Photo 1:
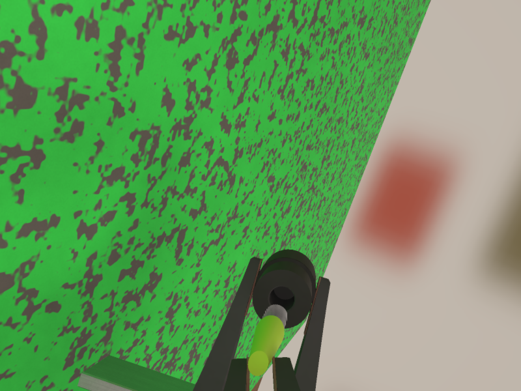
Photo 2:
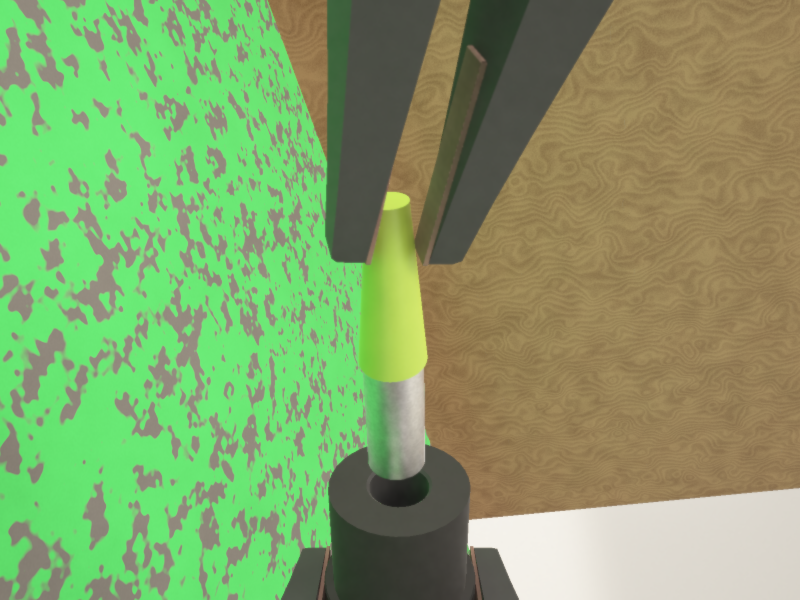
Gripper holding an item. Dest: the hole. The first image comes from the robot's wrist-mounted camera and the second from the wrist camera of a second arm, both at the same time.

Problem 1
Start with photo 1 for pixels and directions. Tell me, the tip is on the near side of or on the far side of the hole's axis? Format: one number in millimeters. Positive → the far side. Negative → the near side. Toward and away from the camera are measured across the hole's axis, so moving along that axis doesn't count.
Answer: 4.0
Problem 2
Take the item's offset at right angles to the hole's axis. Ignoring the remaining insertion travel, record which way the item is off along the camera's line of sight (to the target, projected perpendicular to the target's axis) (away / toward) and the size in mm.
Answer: Away, 4.0 mm
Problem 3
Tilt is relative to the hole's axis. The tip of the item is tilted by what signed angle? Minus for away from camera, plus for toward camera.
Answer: +2.0°
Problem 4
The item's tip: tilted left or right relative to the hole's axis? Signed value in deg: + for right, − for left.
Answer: 1.2
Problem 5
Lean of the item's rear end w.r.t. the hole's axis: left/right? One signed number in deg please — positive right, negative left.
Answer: -1.2
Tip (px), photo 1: [276, 315]
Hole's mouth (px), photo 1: [281, 299]
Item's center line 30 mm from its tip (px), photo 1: [262, 351]
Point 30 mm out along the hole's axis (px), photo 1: [273, 326]
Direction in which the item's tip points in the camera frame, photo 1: [0.16, -0.04, 0.99]
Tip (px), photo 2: [396, 461]
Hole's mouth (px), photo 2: [399, 484]
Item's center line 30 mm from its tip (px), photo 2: [389, 263]
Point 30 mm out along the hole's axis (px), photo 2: [397, 301]
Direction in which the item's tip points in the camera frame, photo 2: [0.03, 0.90, 0.44]
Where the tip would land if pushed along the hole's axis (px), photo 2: [397, 502]
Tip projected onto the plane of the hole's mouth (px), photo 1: [277, 309]
